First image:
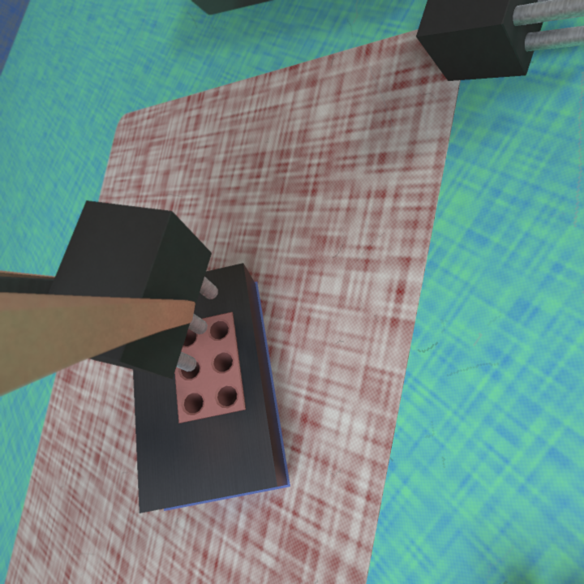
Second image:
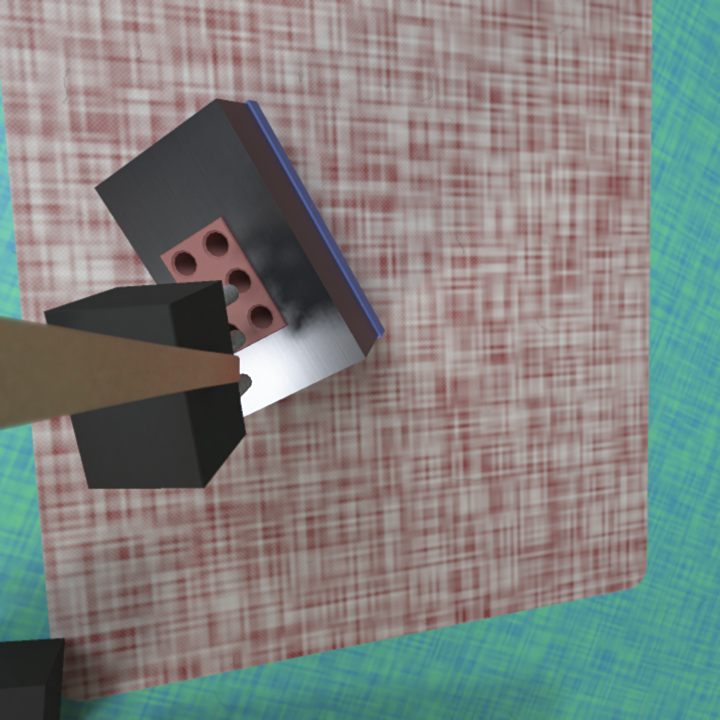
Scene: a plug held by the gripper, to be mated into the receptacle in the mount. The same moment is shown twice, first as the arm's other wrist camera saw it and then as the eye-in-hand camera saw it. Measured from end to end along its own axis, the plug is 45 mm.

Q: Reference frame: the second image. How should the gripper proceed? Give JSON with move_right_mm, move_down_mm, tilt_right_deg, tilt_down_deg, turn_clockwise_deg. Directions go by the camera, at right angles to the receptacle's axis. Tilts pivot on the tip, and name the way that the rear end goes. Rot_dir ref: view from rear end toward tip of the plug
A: {"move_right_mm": -5.4, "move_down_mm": -8.5, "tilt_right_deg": -4, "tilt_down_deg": 3, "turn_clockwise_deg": -24}
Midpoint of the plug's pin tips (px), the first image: (184, 324)
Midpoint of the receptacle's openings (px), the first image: (206, 365)
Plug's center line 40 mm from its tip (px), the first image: (113, 281)
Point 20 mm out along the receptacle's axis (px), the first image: (185, 351)
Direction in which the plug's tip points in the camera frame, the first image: [0.22, 0.33, 0.92]
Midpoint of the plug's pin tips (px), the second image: (215, 339)
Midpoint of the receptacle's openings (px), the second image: (222, 291)
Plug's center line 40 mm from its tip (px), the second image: (139, 393)
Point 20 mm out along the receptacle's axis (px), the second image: (189, 309)
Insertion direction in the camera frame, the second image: [0.20, -0.34, 0.92]
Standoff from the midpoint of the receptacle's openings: 17.9 mm
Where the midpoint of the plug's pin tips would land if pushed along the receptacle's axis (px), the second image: (242, 320)
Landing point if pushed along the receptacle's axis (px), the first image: (202, 338)
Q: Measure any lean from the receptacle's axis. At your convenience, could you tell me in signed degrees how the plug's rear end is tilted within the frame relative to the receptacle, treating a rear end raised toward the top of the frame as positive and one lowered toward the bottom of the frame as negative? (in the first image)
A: -2°
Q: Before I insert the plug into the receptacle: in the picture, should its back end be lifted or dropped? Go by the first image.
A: Lifted
